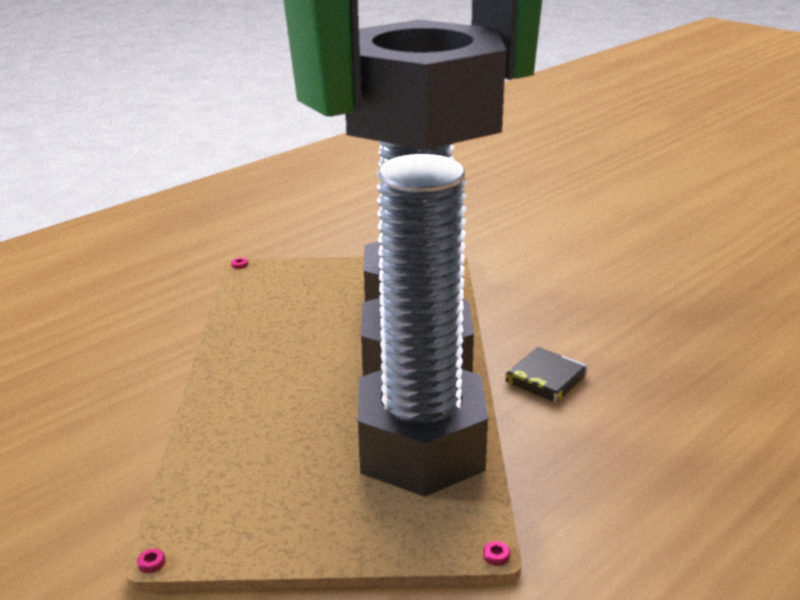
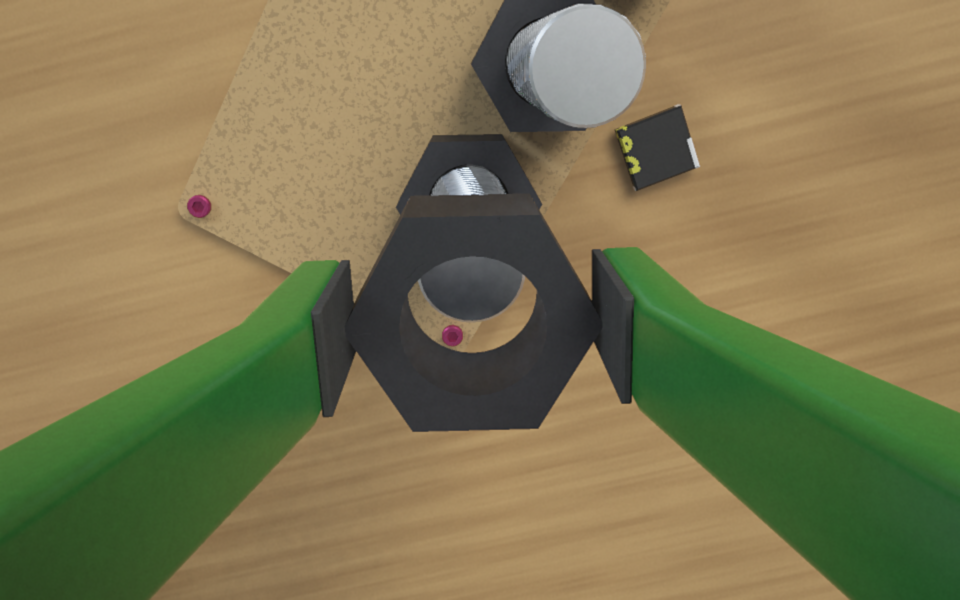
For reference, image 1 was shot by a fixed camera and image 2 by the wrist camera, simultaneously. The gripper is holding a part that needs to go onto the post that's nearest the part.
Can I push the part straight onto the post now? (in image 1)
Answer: Yes. It's lined up and straight, so push it straight on.
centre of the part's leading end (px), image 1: (422, 120)
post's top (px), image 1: (421, 169)
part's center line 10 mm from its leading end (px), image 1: (422, 73)
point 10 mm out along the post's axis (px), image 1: (421, 125)
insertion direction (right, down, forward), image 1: [0.01, 0.87, 0.50]
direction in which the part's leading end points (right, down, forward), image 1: [0.01, 0.87, 0.50]
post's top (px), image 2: (471, 272)
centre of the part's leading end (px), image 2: (472, 292)
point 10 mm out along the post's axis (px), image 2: (471, 288)
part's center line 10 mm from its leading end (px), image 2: (472, 312)
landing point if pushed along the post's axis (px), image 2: (471, 273)
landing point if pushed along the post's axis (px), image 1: (422, 170)
